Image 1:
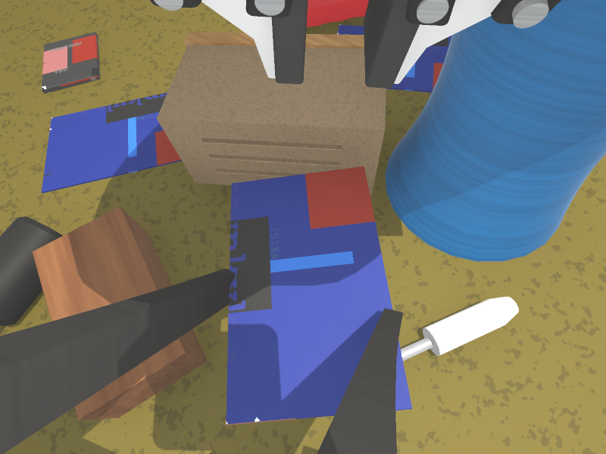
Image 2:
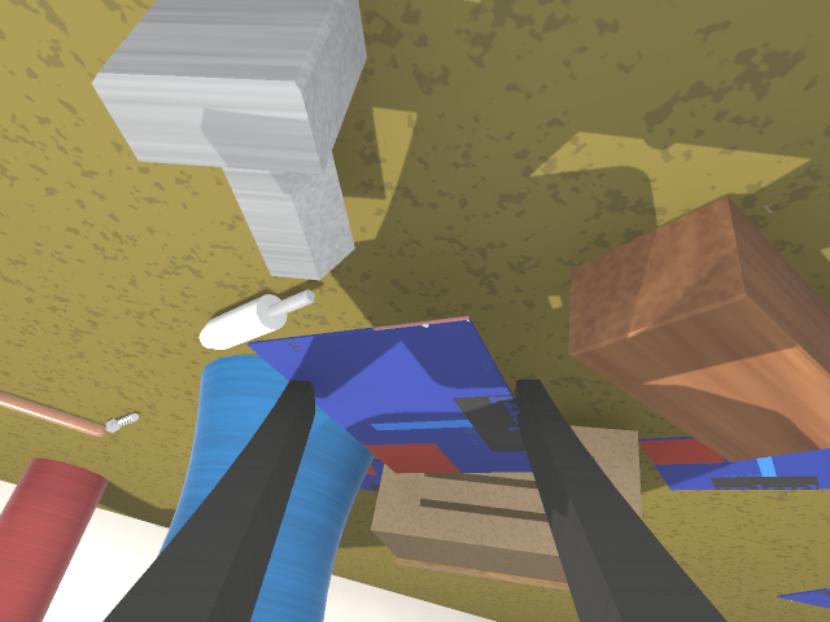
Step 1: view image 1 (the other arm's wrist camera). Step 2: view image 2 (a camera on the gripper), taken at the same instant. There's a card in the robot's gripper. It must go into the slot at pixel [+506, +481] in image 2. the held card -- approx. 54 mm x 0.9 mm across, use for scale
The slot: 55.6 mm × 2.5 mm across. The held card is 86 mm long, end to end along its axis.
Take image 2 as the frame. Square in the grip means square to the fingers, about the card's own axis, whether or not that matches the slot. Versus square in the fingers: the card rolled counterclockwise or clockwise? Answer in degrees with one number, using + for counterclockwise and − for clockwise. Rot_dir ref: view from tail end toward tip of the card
-8
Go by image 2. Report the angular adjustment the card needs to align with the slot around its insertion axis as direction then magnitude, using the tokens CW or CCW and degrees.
CW 3
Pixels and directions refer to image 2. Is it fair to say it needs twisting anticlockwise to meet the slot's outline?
No
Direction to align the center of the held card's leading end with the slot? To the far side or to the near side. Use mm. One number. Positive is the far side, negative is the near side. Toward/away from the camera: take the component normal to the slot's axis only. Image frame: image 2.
-3.3
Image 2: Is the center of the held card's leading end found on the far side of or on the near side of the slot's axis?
far side
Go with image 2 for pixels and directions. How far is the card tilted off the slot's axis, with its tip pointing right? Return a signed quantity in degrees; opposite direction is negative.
+11
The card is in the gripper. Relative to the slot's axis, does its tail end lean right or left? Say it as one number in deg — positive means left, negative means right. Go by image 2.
+11
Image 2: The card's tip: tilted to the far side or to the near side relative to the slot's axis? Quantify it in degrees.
4 degrees to the near side
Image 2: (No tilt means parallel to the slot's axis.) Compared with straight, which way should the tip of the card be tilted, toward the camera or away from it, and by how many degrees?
Away from the camera, 4°
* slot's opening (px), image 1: (273, 160)
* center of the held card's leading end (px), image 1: (297, 175)
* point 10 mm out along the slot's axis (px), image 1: (269, 179)
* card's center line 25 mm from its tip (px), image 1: (301, 230)
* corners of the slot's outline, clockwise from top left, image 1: (208, 154), (340, 162), (340, 166), (210, 158)
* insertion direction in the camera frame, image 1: [0.12, -0.89, 0.44]
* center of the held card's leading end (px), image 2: (471, 471)
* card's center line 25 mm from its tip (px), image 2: (445, 441)
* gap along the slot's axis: 7.1 mm
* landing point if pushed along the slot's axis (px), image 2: (473, 478)
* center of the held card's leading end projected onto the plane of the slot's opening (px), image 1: (299, 161)
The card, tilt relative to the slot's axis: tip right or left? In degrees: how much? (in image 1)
11 degrees left
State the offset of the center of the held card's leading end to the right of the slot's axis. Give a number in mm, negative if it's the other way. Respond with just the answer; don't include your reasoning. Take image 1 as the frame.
+10.6
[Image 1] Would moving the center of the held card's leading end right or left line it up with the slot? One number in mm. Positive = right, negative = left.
-10.6
